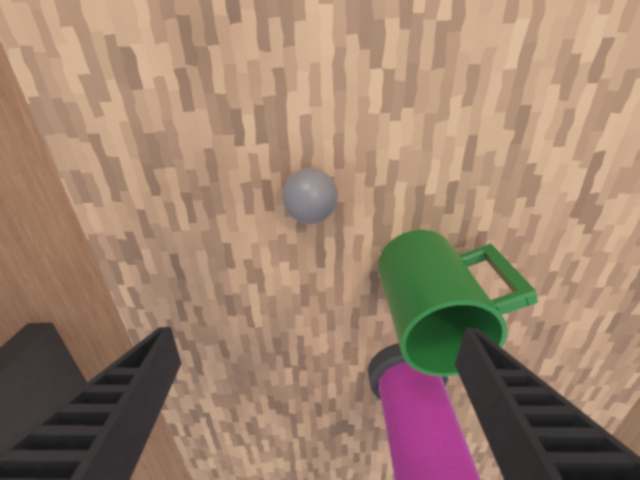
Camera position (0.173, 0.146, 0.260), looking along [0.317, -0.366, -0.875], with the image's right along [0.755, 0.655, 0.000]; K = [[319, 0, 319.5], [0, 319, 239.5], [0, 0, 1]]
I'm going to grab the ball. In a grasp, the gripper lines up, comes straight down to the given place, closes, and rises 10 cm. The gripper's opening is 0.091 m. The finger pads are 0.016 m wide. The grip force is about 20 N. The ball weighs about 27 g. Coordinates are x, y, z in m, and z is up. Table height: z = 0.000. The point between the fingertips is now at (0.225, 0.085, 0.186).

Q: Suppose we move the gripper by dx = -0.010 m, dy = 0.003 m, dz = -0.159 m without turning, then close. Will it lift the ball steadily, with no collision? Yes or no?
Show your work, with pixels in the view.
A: Open fingertips: (250, 170) and (372, 171)
Their height above the table: 0.027 m
Way in: clear.
The fingers overlap it by 0.012 m from their tips.
They meet a corner or a slope.
That's too steep for friction to hold.
Answer: No
